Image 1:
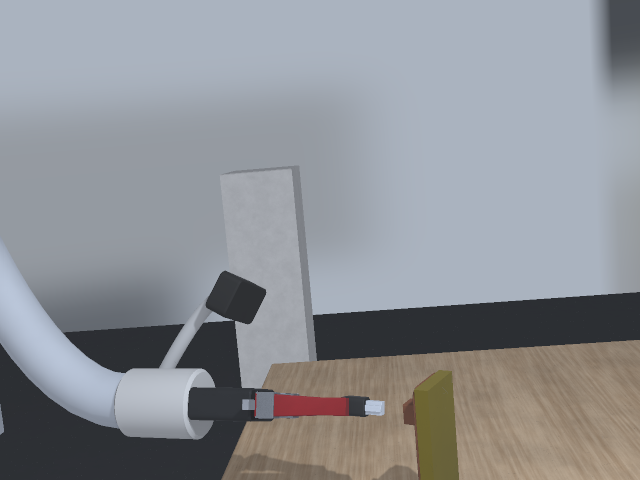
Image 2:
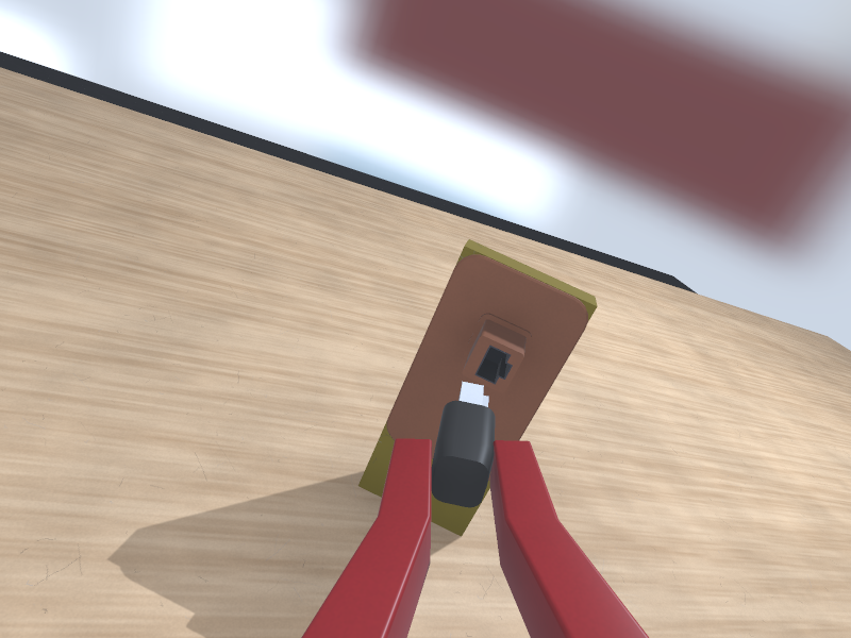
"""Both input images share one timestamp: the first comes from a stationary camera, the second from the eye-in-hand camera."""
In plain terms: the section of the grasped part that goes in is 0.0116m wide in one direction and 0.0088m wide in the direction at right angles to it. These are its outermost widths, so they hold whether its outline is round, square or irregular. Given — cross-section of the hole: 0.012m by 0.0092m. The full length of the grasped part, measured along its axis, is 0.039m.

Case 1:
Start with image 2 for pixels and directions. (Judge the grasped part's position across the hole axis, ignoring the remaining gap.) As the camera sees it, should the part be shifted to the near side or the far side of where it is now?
the near side
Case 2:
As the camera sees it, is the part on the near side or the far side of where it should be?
the far side
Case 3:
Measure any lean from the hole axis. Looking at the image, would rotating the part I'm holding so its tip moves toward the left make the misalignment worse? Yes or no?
Yes
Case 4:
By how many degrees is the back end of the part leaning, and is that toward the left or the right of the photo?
5°, toward the right.
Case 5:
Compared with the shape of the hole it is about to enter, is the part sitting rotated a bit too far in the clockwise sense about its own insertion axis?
No
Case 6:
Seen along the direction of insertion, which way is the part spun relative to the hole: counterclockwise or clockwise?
It's spun counterclockwise.
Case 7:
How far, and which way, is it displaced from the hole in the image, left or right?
4.3 mm left
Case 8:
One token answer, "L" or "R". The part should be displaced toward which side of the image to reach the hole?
R
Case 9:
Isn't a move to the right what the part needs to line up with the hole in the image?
Yes
